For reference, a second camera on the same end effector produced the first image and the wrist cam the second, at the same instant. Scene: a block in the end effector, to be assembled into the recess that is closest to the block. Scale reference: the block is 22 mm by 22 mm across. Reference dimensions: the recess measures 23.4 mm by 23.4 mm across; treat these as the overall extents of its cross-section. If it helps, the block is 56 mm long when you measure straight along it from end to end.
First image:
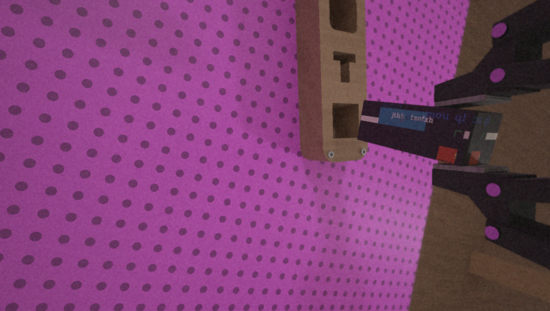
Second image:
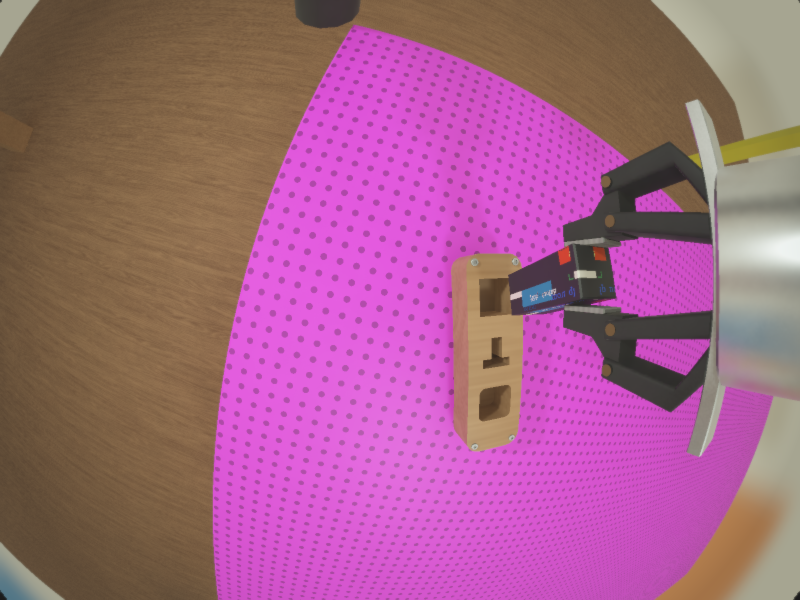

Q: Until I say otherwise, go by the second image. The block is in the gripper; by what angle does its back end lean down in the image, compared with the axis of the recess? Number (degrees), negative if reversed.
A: -12
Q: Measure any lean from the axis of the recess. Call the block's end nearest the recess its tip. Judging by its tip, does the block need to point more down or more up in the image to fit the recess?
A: up
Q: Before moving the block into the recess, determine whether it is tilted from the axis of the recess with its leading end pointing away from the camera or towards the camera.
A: Away
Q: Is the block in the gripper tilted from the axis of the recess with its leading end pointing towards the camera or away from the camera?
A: Away
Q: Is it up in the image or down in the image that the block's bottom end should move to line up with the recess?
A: Down
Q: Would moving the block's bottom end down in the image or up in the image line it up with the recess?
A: Down
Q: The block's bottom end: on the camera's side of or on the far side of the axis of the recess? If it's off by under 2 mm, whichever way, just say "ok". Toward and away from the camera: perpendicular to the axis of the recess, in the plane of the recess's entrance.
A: Far side
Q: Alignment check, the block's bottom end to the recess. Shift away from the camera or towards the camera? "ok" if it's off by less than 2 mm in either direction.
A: Towards
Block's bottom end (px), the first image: (373, 120)
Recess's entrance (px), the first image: (346, 120)
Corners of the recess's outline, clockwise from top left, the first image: (332, 102), (358, 103), (359, 137), (333, 138)
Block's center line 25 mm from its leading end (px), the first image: (412, 127)
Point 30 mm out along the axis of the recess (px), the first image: (383, 116)
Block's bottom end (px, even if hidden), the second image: (526, 295)
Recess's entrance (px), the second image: (496, 297)
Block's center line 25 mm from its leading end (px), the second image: (552, 286)
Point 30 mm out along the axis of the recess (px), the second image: (522, 299)
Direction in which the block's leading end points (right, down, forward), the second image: [-0.16, 0.17, 0.97]
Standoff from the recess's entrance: 26.9 mm
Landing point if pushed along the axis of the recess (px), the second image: (502, 293)
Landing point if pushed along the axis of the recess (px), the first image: (340, 123)
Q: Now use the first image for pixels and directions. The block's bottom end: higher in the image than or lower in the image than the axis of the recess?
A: Lower
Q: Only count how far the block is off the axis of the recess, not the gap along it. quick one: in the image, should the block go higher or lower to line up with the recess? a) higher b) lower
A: a
